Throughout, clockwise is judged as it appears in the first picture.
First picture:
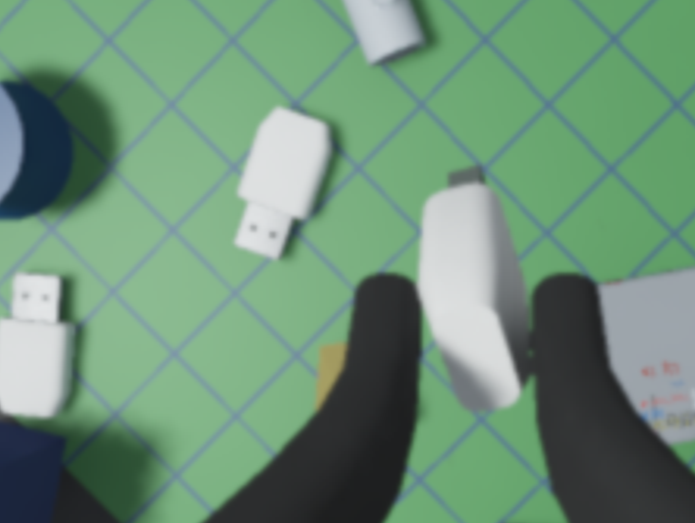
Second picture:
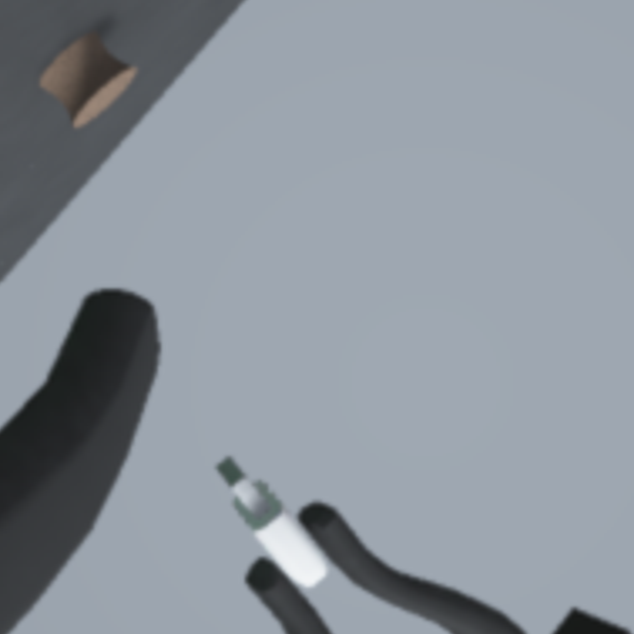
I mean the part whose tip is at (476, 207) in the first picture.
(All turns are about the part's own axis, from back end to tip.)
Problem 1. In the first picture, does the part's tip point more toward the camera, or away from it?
away
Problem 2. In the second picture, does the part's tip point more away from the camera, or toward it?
toward
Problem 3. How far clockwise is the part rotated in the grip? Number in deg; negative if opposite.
-15.8
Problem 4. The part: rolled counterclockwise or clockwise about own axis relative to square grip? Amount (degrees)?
counterclockwise, 15.8 degrees
